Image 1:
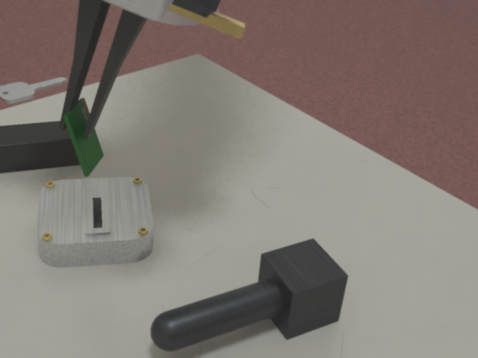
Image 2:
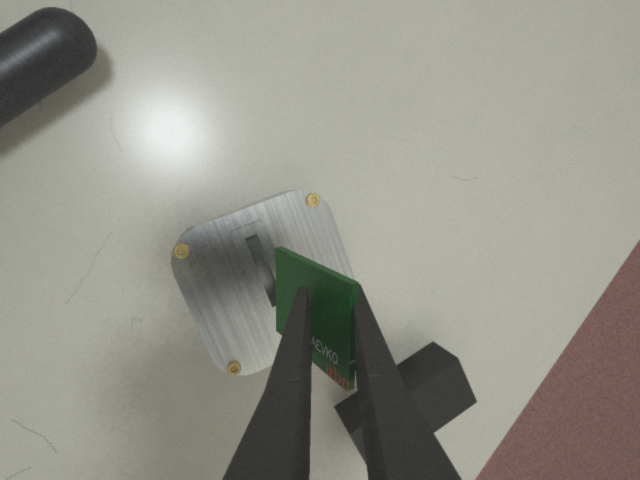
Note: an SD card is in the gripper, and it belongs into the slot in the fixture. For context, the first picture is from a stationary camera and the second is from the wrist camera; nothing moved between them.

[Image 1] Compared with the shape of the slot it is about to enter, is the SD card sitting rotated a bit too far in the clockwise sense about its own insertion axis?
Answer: Yes

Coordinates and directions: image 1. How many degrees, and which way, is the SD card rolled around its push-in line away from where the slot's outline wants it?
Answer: 17.8° clockwise.

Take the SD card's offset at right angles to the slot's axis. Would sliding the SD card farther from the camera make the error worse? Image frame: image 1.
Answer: No

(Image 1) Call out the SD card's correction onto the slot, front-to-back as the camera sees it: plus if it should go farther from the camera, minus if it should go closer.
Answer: +1.0 mm

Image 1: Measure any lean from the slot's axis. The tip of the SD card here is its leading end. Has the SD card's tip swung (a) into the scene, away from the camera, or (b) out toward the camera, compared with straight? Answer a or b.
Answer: b

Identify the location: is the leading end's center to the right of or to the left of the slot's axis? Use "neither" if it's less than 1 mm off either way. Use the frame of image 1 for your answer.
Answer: neither
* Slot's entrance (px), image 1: x=97, y=212
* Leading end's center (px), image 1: x=94, y=166
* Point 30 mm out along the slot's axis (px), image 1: x=94, y=164
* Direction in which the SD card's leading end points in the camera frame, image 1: [0.22, 0.88, 0.41]
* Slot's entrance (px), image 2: x=264, y=271
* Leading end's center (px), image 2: x=278, y=289
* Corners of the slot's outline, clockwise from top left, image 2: x=244, y=238, x=257, y=233, x=284, y=302, x=272, y=307
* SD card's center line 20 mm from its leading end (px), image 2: x=320, y=316
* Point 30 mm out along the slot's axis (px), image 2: x=280, y=293
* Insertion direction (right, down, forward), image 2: [-0.28, -0.12, 0.95]
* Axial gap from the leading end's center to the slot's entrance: 29.5 mm
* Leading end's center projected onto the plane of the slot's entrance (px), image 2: x=263, y=268
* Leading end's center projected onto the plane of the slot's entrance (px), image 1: x=97, y=213
